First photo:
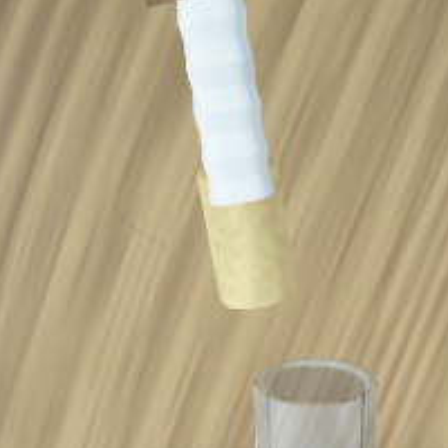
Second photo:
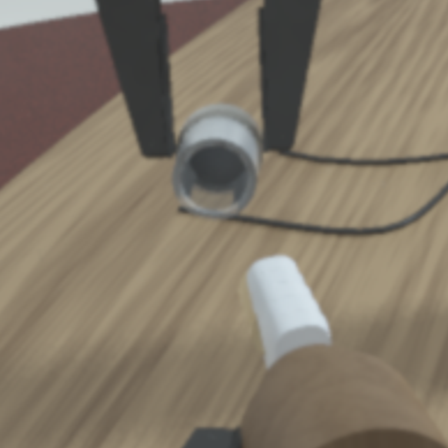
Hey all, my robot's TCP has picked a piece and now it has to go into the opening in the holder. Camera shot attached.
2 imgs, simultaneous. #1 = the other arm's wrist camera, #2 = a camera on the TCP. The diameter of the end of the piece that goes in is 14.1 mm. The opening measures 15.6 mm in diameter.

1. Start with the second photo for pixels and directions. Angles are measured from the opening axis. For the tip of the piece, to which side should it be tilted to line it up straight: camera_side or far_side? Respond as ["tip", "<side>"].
["tip", "camera_side"]
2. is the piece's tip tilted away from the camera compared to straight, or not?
yes
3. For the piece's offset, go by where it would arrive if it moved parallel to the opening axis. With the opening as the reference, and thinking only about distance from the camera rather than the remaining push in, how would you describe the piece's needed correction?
Closer to the camera
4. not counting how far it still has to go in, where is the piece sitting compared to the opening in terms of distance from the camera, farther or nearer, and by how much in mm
farther, 24.2 mm
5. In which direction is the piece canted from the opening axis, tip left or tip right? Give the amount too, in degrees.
left, 8°
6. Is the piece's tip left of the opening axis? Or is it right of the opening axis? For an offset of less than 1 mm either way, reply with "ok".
right
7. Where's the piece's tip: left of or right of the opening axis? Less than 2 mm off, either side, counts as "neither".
right
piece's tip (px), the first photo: (258, 295)
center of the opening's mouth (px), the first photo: (316, 380)
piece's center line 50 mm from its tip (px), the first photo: (212, 25)
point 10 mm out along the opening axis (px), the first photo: (317, 321)
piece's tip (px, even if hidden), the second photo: (267, 288)
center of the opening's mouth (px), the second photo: (214, 179)
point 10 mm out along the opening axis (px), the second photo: (212, 192)
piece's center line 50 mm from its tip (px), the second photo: (308, 383)
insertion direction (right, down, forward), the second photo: [-0.09, -0.50, 0.86]
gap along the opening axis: 5.7 mm
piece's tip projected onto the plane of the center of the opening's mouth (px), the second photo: (267, 279)
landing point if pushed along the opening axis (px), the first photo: (259, 324)
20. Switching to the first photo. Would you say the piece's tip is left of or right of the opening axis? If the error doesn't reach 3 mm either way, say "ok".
left
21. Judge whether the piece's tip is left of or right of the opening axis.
left
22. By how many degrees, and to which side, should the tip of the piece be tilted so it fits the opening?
9° to the left
